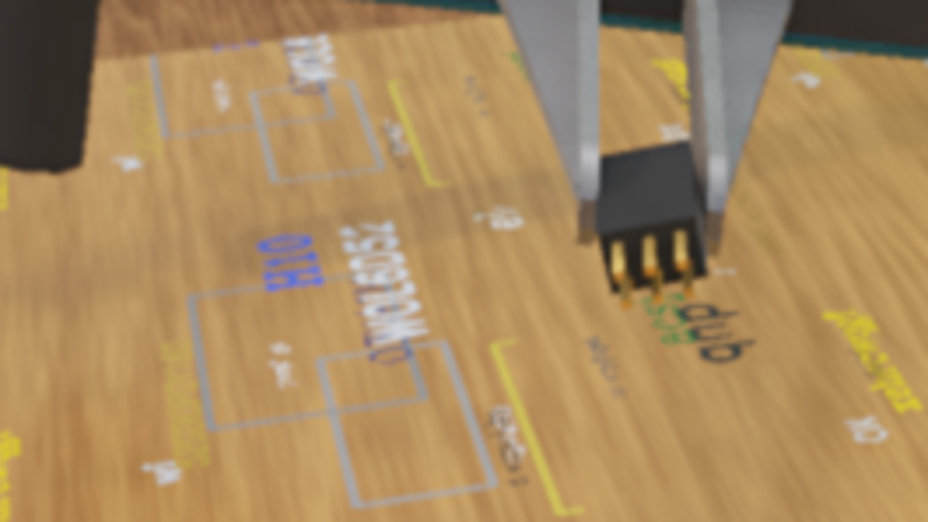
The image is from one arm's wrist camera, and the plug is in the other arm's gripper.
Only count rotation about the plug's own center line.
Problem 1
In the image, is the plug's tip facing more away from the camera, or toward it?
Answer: toward

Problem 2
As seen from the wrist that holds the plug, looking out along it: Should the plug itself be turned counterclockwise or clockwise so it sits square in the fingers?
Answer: counterclockwise

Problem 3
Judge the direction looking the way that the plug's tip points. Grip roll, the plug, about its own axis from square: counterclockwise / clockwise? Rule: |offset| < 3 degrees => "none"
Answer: clockwise
